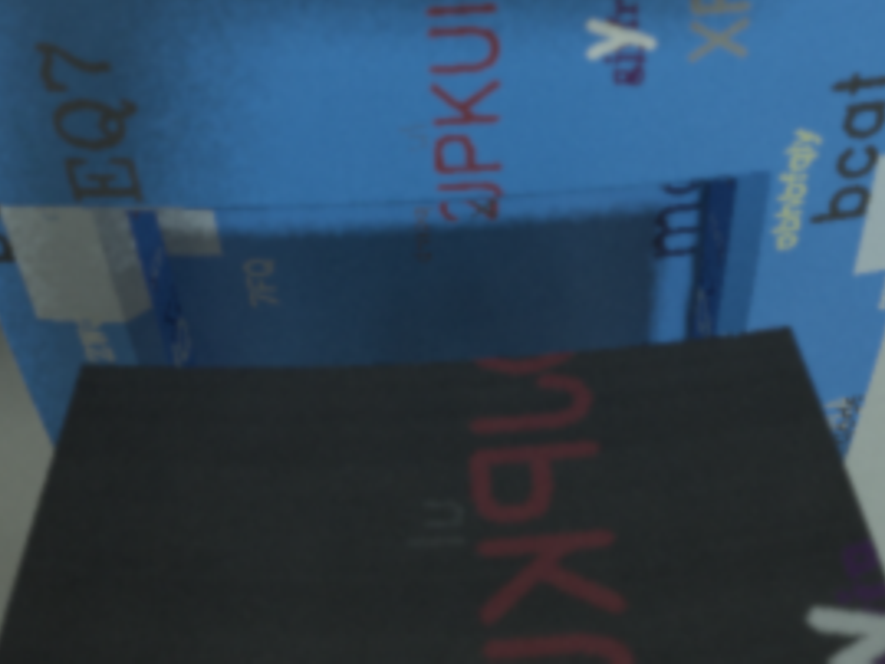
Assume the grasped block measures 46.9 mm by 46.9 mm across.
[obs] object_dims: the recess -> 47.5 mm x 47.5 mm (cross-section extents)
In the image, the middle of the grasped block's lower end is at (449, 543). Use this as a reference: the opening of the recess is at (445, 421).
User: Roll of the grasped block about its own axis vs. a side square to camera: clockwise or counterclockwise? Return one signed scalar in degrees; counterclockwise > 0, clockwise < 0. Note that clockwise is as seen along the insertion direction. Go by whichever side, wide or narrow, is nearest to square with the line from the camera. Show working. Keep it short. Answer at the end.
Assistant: Across its leading end, its midline runs from (169, 543) to (730, 514)
Square to the camera, that would run from (168, 540) to (729, 517)
So it's rolled about 1° counterclockwise
Answer: 1

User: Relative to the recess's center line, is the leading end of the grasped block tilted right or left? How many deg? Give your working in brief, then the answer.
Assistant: Leading end at (449, 543)
10 mm back along its center line: (453, 649)
If it were straight, that would be at (452, 649)
The difference has a component of 0.7 px right
At about 13.82 px/mm, that's 0.7 / 13.82 = 0.1 mm
Its tail end leans asin(0.1 / 10) = 1° that way, so its leading end points left
Answer: Left, 1°

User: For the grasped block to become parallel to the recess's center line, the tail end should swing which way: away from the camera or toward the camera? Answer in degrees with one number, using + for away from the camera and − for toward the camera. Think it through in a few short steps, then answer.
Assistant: Leading end at (449, 543)
10 mm back along its center line: (453, 649)
If it were straight, that would be at (452, 649)
The difference has a component of 0.0 px toward the camera
At about 5.72 px/mm, that's 0.0 / 5.72 = 0.0 mm
Its tail end leans asin(0.0 / 10) = 0° that way
Answer: 0

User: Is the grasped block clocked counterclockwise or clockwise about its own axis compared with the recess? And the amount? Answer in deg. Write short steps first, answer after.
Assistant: Across its leading end, its midline runs from (169, 543) to (730, 514)
Matched to the recess, that would run from (169, 543) to (730, 514)
So it's rolled about 0°
Answer: 0°

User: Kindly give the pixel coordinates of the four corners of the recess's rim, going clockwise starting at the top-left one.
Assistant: (120, 226), (744, 192), (685, 537), (226, 560)

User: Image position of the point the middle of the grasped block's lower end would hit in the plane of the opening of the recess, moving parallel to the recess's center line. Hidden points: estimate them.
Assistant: (445, 422)
